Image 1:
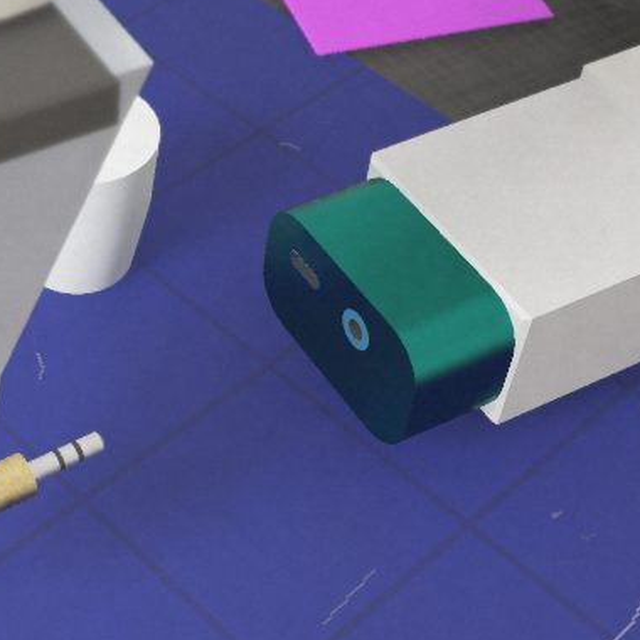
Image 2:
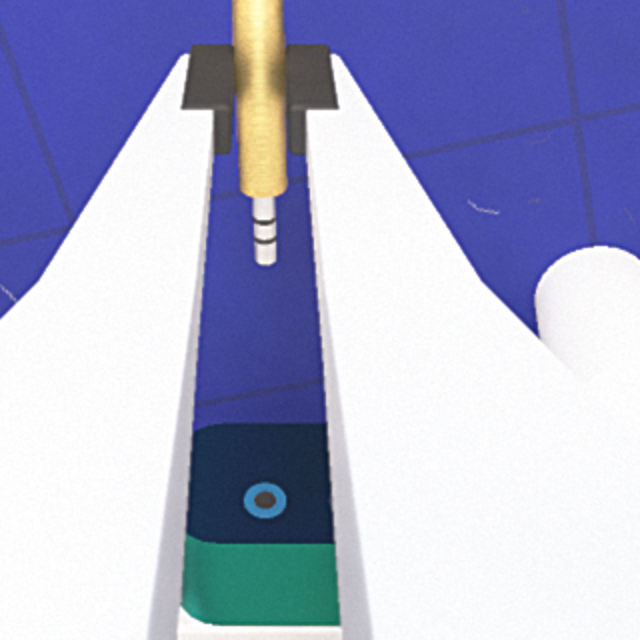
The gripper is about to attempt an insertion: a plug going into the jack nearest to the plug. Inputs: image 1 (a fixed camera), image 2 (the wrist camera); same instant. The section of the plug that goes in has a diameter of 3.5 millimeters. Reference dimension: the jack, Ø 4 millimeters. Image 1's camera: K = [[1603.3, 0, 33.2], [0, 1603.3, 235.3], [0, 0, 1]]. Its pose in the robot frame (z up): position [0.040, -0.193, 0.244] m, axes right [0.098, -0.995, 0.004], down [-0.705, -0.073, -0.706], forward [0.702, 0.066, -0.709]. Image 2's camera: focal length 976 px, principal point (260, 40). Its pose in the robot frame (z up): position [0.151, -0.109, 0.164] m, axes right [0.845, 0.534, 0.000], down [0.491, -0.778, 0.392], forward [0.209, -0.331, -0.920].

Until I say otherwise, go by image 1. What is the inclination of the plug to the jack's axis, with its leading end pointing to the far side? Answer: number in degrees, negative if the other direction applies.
-1

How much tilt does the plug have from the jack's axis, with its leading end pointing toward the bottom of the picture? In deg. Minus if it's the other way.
-2

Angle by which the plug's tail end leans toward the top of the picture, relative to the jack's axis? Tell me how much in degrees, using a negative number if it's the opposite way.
-2

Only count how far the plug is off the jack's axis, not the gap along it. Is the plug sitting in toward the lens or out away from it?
out
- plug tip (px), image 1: (101, 440)
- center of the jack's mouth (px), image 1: (355, 329)
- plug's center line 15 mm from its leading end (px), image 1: (21, 477)
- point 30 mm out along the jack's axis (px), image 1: (207, 389)
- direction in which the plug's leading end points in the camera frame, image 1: [0.88, -0.36, 0.31]
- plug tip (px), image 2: (265, 261)
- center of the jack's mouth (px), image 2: (265, 500)
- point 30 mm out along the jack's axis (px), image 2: (265, 369)
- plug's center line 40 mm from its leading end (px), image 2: (258, 30)
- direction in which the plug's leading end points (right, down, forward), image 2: [0.03, 0.93, 0.36]
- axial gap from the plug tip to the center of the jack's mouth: 50 mm
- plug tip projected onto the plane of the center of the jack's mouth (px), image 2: (265, 489)
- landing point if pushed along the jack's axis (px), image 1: (353, 338)
